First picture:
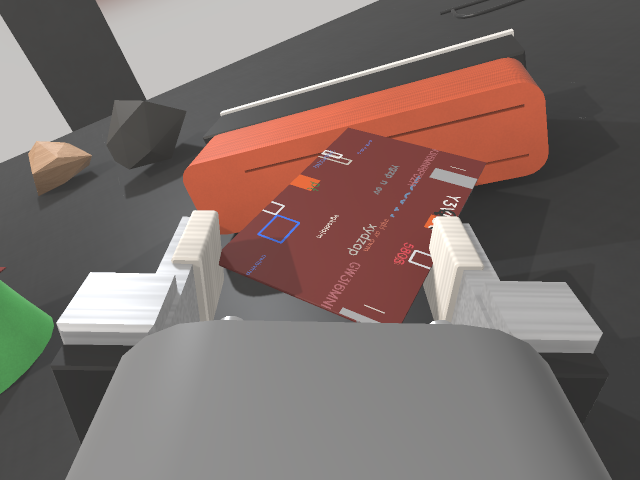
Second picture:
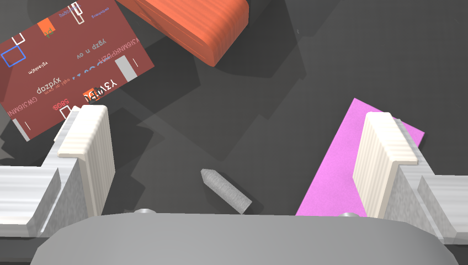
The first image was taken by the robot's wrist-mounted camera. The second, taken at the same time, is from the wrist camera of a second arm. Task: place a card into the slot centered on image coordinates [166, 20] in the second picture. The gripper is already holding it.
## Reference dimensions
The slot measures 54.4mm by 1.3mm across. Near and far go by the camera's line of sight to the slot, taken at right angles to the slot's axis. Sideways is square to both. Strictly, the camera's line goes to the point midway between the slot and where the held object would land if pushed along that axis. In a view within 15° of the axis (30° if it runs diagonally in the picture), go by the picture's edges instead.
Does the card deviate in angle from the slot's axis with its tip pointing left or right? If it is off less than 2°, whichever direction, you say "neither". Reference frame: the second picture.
Right
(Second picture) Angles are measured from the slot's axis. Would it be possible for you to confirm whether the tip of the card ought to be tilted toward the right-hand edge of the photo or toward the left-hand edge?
It ought to be tilted toward the left-hand edge.
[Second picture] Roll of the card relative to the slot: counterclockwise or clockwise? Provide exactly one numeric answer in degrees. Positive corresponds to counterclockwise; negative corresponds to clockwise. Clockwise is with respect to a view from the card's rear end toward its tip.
-20
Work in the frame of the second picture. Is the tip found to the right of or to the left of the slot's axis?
Left
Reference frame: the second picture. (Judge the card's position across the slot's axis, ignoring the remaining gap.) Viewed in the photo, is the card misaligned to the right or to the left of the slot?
Left
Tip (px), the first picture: (413, 144)
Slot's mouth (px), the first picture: (450, 123)
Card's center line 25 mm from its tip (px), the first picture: (387, 177)
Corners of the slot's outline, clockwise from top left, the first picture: (385, 137), (521, 104), (521, 107), (385, 139)
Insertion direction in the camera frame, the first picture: [0.15, -0.57, 0.81]
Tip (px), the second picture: (130, 26)
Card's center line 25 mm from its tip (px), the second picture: (93, 47)
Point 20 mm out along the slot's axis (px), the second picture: (145, 46)
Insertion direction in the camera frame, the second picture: [0.60, -0.79, 0.16]
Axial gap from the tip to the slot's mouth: 16.0 mm
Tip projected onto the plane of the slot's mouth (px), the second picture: (147, 6)
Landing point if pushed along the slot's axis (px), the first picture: (413, 128)
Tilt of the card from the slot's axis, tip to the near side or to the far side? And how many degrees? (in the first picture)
1° to the near side
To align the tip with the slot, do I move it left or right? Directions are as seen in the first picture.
Right
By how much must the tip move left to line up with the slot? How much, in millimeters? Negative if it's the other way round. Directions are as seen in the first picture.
-14.6
